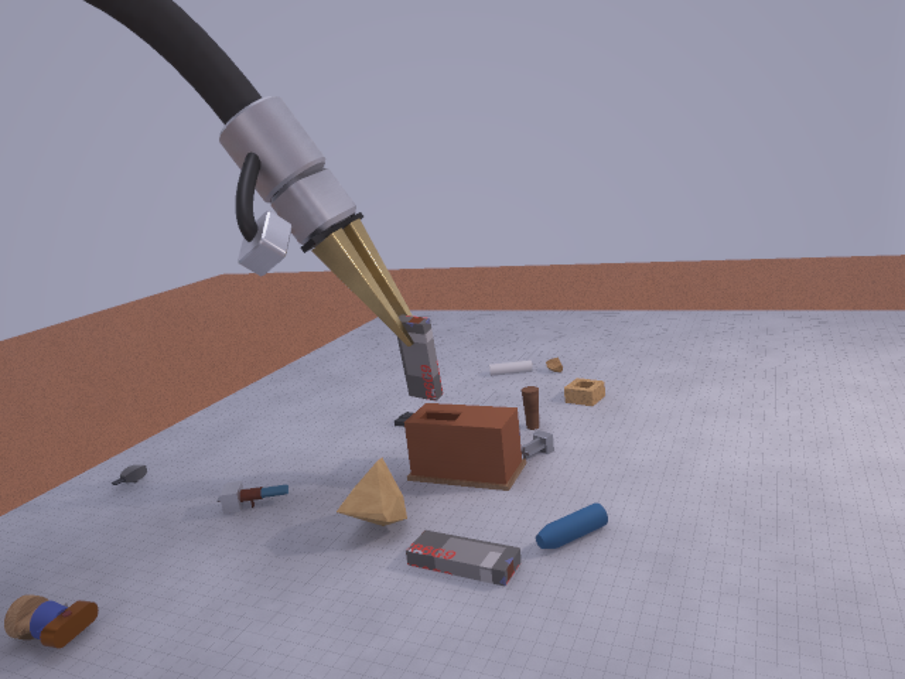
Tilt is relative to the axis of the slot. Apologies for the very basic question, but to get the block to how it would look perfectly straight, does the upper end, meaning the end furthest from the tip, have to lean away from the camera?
Yes
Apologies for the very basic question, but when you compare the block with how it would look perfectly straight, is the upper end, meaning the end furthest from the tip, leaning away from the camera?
No
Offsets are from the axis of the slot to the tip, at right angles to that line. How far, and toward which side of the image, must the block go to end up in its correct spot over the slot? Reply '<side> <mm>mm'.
right 11mm
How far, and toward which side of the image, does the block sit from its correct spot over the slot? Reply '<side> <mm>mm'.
left 11mm
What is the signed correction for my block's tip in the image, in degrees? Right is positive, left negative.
-3.0°
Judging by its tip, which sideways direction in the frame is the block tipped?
Right
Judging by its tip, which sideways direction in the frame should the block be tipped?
Left
